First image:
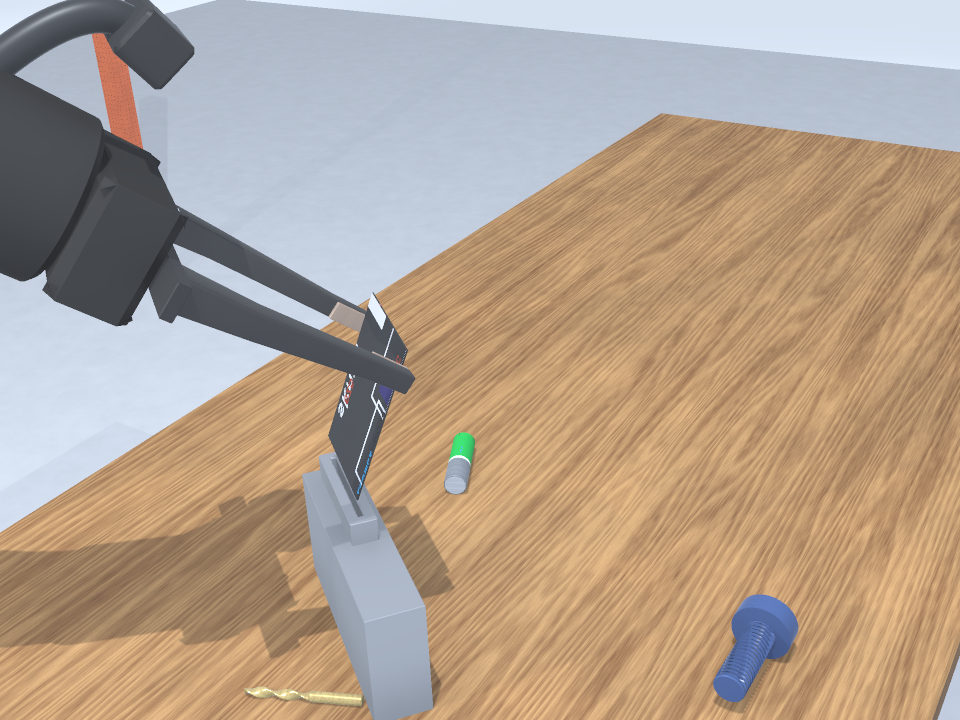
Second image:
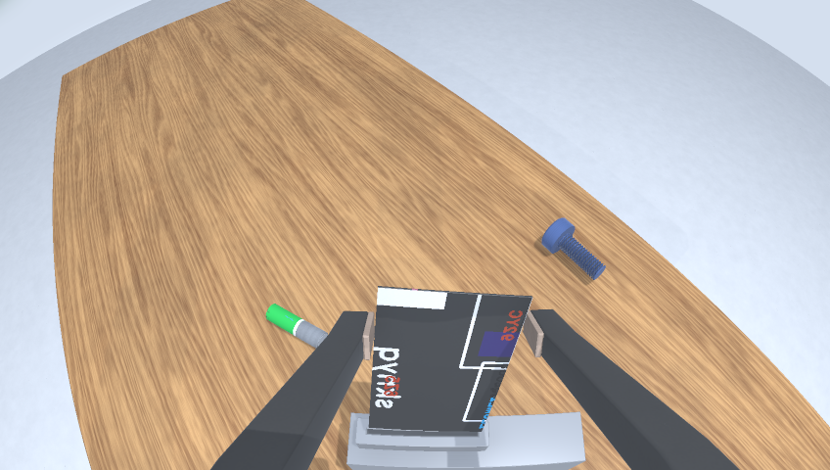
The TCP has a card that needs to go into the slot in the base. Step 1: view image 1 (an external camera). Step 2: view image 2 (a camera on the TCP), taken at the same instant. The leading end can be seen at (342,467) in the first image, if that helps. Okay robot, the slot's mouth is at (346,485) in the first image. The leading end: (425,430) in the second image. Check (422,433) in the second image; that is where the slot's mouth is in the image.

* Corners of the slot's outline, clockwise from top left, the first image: (331,458), (335,457), (363,515), (358,516)
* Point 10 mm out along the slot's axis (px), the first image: (344,469)
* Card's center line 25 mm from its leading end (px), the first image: (355,426)
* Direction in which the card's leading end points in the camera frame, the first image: [-0.31, 0.85, 0.43]
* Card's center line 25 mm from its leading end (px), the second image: (433,399)
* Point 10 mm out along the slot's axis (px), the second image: (423,428)
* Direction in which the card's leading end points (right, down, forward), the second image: [-0.11, 0.84, 0.53]
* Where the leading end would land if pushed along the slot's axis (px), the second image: (425,435)
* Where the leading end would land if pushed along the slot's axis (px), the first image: (344,487)
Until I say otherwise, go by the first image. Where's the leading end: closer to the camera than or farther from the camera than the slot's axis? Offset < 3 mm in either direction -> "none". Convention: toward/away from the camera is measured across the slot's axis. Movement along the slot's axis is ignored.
none
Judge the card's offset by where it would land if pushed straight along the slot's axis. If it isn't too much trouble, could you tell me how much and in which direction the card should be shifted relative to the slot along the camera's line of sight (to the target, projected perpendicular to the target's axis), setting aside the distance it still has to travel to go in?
2 mm away from the camera
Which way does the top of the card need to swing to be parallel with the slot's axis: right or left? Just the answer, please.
Left
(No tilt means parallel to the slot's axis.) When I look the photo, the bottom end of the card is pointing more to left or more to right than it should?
left
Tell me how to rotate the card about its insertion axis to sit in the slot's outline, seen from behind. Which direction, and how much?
Clockwise, 2 degrees
